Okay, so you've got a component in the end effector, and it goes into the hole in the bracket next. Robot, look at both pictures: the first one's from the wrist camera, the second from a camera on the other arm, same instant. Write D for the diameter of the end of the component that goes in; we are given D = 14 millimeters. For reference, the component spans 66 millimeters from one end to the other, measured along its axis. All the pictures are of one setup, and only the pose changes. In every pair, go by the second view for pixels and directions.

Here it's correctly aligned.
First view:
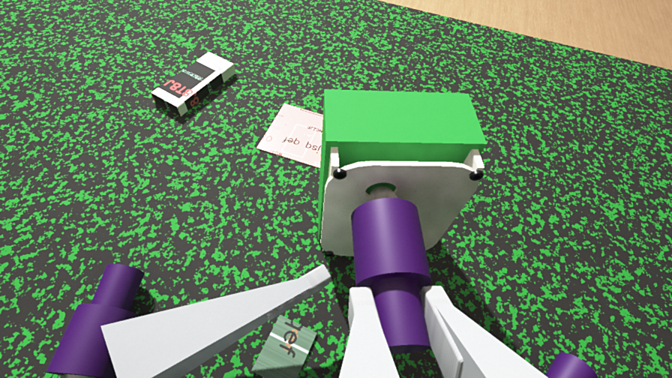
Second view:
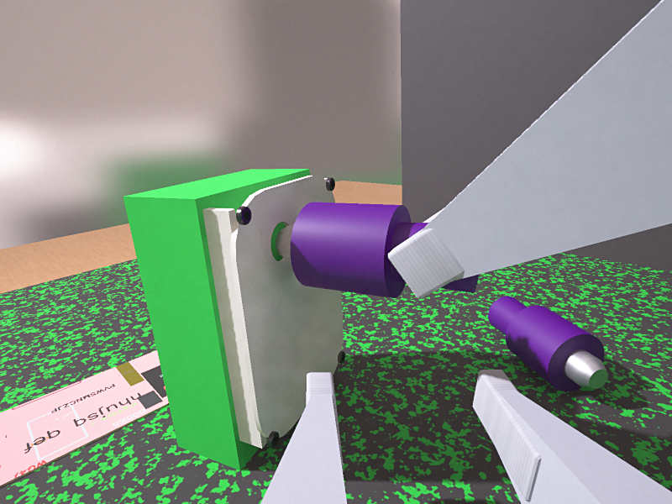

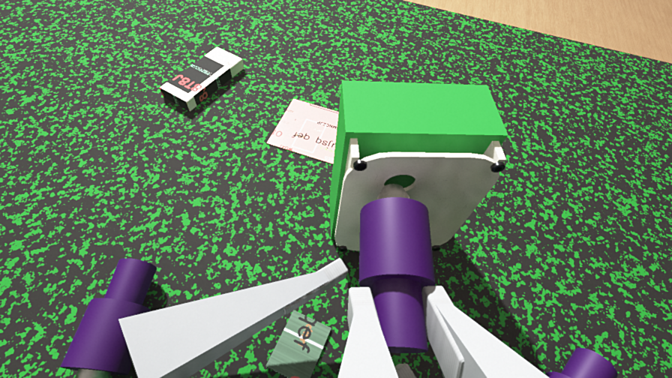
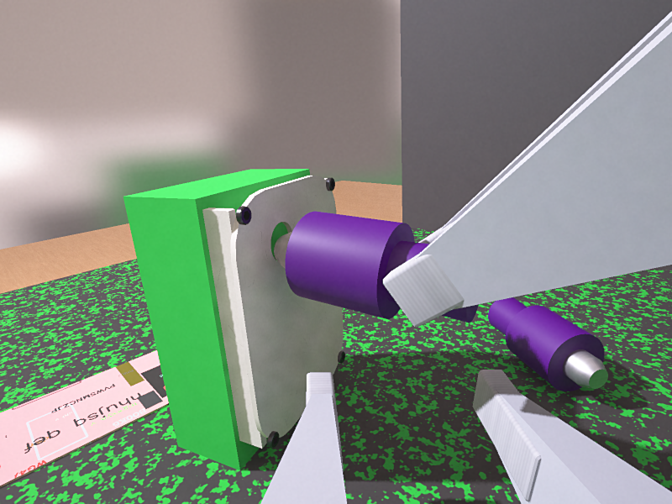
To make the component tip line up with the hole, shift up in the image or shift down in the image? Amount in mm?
Up, 2.4 mm
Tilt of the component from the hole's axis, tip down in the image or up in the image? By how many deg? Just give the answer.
Up, 5°
